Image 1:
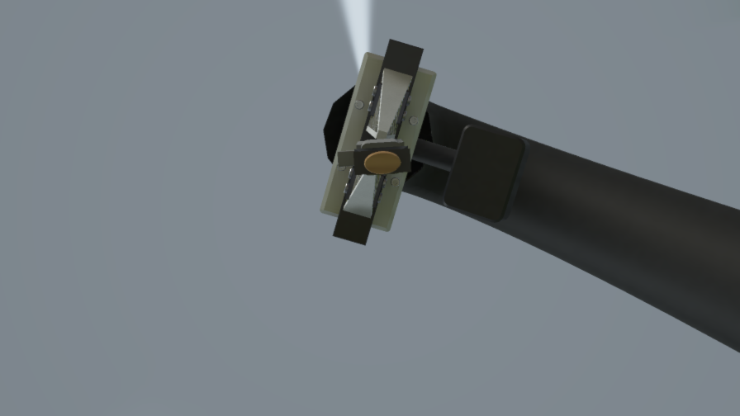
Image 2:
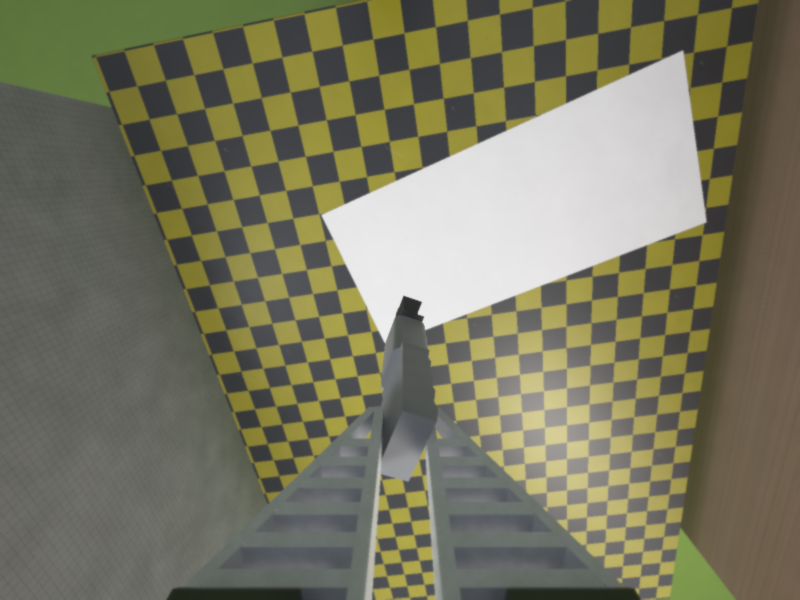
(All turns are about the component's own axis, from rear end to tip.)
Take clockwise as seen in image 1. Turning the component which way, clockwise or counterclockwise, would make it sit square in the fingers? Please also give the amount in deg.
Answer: Clockwise, 20°
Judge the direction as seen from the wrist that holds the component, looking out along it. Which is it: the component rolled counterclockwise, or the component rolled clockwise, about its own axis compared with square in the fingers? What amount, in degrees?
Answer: Clockwise, 20°
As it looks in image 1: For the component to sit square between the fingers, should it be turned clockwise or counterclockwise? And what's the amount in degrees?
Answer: Clockwise, 20°
